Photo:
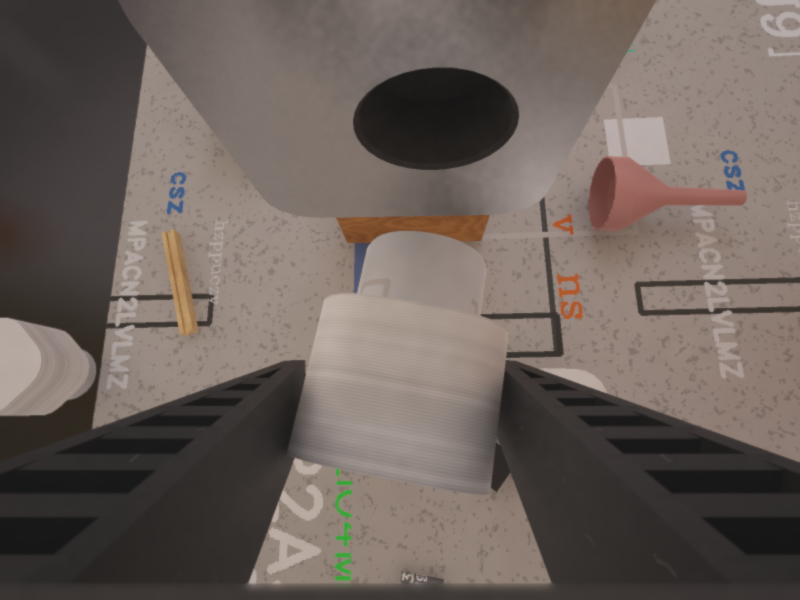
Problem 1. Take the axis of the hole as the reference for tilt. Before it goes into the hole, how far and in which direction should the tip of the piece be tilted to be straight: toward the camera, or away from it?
4° toward the camera

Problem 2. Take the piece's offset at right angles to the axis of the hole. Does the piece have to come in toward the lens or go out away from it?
in

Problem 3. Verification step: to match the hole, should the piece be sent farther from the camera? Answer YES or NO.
NO

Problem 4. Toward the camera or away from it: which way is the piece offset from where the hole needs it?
Away

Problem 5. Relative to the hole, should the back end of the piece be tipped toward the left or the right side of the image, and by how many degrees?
Toward the right side, 10 degrees

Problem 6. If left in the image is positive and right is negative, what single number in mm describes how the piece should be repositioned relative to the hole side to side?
-2 mm

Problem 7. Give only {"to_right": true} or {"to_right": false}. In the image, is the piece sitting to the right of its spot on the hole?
{"to_right": false}

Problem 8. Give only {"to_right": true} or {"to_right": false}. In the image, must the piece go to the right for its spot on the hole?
{"to_right": true}
